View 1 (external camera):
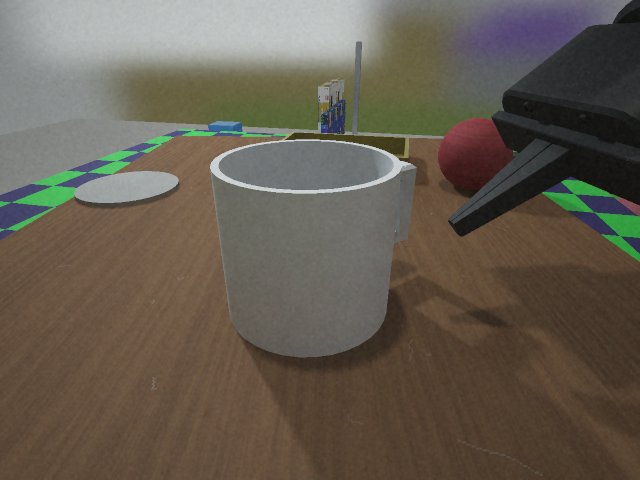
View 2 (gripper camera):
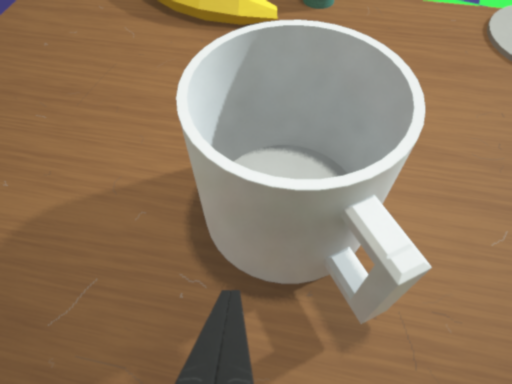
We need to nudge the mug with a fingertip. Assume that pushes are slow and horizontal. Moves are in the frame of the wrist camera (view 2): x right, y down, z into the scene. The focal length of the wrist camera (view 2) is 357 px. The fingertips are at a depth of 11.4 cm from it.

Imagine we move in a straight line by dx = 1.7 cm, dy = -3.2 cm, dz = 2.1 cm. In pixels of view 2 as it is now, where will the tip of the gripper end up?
[279, 199]

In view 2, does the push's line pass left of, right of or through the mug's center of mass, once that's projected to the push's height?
Through it

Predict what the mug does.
It slides along with almost no turn.
